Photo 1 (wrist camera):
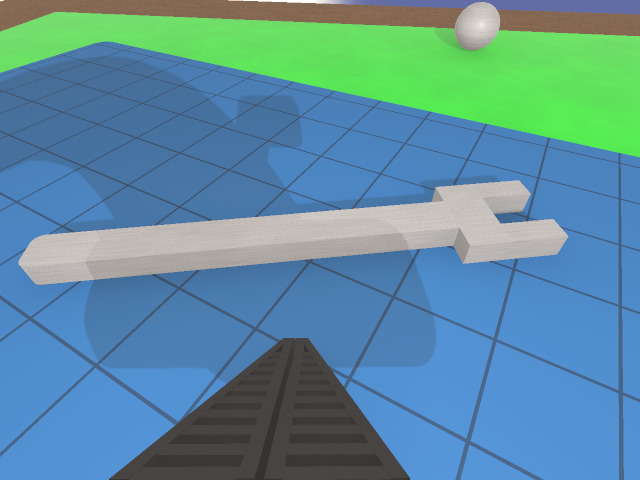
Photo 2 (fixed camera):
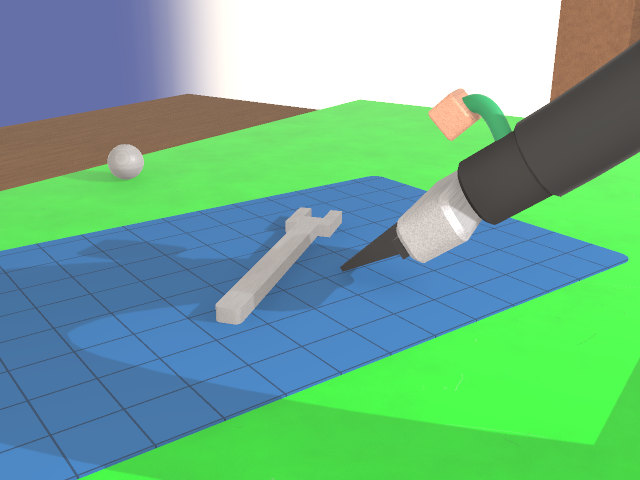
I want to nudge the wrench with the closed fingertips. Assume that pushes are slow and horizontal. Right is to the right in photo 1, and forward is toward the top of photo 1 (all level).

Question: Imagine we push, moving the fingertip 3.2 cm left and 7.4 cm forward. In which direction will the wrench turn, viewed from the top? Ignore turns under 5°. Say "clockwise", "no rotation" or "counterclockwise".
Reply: clockwise

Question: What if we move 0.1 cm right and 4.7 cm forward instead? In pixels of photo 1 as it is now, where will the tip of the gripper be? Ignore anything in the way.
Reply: [302, 253]

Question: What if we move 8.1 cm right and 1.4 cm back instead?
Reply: [530, 379]

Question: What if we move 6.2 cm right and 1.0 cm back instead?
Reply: [470, 368]
